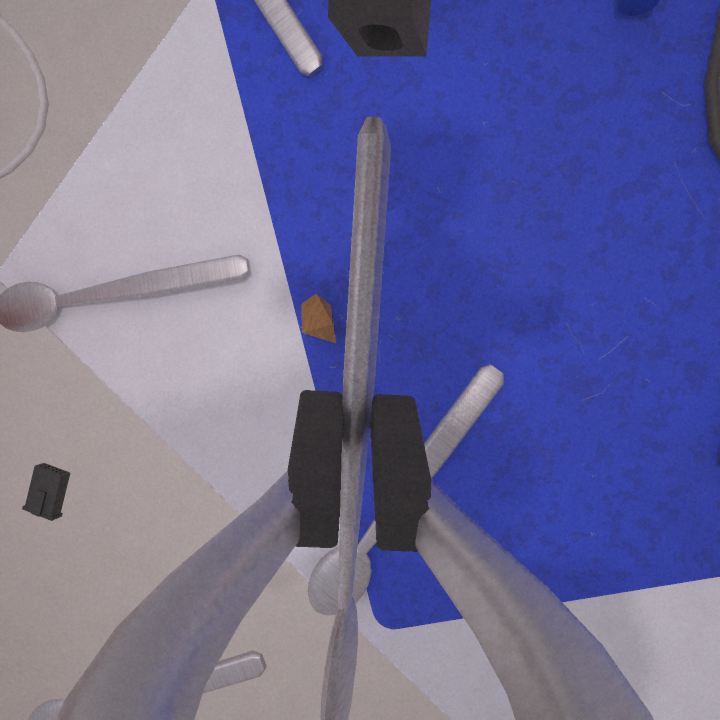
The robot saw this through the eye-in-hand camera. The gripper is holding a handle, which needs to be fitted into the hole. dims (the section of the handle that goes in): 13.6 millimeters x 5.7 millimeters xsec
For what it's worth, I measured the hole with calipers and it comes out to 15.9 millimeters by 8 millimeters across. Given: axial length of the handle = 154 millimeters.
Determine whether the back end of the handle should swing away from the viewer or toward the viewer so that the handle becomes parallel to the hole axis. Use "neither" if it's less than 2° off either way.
Away
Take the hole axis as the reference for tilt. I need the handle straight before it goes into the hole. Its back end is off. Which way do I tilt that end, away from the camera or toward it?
Away from the camera.
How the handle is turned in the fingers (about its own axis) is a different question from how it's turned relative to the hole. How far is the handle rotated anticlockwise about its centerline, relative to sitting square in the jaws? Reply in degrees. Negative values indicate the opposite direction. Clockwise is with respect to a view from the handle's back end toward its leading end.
+15
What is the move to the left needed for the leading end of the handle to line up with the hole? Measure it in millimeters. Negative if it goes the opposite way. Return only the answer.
0
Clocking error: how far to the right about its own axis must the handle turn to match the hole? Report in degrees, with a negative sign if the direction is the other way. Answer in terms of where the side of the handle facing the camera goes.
0
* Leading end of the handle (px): x=376, y=122
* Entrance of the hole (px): x=381, y=38
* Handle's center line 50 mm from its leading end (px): x=361, y=351
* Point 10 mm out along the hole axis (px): x=378, y=90
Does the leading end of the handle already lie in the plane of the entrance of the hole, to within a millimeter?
No
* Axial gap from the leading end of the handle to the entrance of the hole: 16 mm
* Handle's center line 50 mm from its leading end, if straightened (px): x=361, y=347
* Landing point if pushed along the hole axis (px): x=381, y=38
